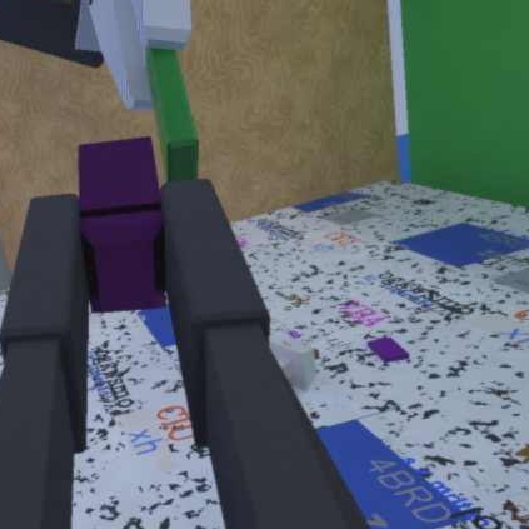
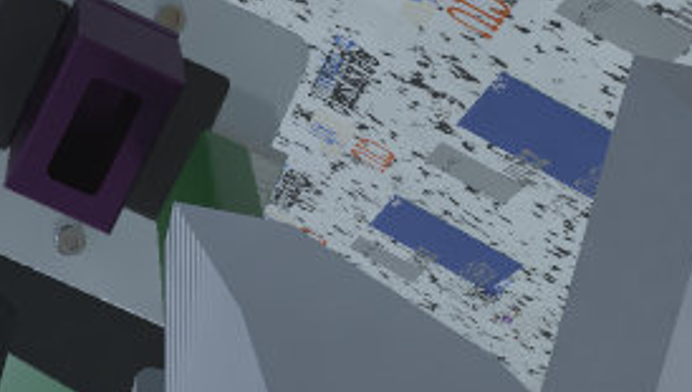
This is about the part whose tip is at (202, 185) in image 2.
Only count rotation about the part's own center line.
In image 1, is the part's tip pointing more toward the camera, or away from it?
toward
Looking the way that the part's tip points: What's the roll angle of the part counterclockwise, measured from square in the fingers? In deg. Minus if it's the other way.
-14.3
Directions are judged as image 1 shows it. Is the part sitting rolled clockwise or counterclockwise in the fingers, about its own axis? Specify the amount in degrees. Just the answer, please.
counterclockwise, 14.3 degrees
